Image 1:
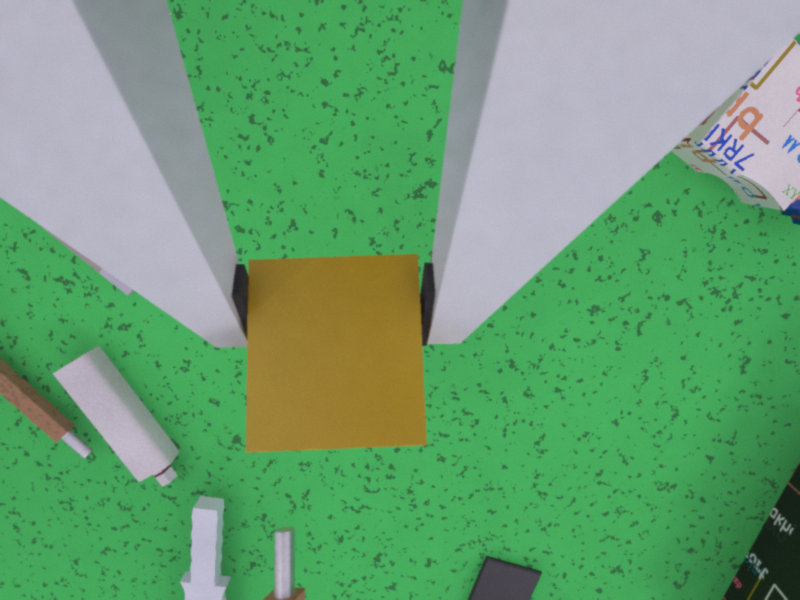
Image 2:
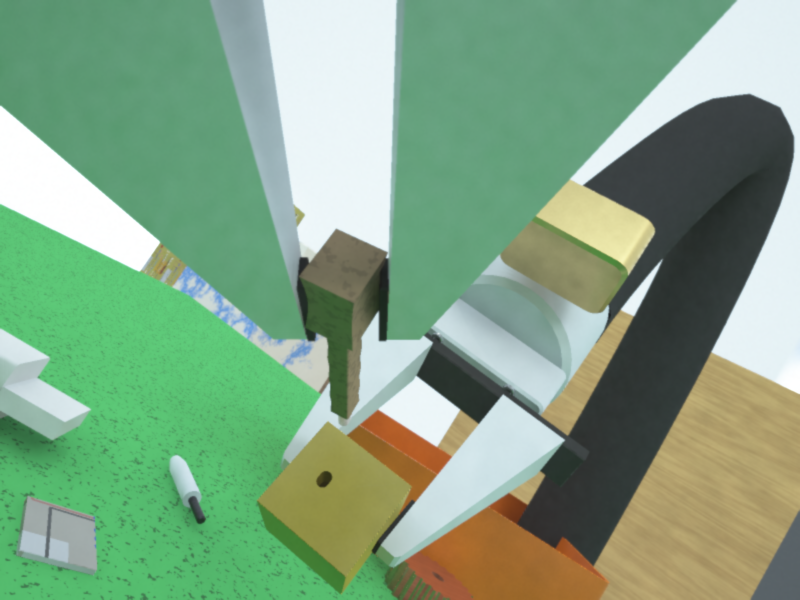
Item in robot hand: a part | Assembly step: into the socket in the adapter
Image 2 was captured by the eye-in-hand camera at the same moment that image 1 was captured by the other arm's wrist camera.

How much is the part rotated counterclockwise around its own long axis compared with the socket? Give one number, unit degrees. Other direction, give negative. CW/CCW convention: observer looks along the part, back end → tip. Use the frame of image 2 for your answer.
9

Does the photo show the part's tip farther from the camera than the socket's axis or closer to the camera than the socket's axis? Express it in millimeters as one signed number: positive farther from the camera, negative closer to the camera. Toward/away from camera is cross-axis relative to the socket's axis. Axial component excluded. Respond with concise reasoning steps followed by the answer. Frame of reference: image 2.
Image 2: tip at [345, 419], socket at [324, 479]
Image 1: tip at [285, 529], socket at [317, 446]
Let g be the gap along the axis, d the offset away from image 2's camera, and s the offset to the right in image 2
s ≈ 4.2 mm
In image 2 it looks 14.8 mm out along the axis: 0.28 g + 0.96 d - 0.04 s = 14.8
In image 1 it looks 12.5 mm out along the axis: 1.0 g + 0.03 d + 0.03 s = 12.5
Solving: g = 12.0 mm, d = 12.1 mm
So: 12.1

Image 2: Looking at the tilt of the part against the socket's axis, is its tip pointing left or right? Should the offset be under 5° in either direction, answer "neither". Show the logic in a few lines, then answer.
Tip at [345, 419]
50 mm back along its center line: [344, 321]
If it were straight, that would be at [355, 315]
The difference has a component of 10.6 px left
At about 5.4 px/mm, that's 10.6 / 5.4 = 2.0 mm
Its back end leans asin(2.0 / 50) = 2° that way, so its tip points right
So: neither

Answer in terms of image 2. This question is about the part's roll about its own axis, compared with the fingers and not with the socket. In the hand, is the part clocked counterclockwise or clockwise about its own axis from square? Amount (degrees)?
Clockwise, 28°

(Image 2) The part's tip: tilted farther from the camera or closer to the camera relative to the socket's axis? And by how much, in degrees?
Farther, 2°

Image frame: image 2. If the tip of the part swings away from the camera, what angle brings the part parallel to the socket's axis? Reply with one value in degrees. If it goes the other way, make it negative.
-2
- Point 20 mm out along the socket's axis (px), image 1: [318, 562]
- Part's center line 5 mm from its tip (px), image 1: [284, 562]
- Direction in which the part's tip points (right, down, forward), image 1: [-0.02, -0.99, 0.16]
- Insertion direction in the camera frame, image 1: [-0.04, -0.98, 0.20]
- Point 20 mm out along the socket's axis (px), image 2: [325, 453]
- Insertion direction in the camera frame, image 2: [-0.12, 0.56, 0.82]
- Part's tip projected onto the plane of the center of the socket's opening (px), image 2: [343, 436]
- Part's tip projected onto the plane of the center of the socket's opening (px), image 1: [285, 450]
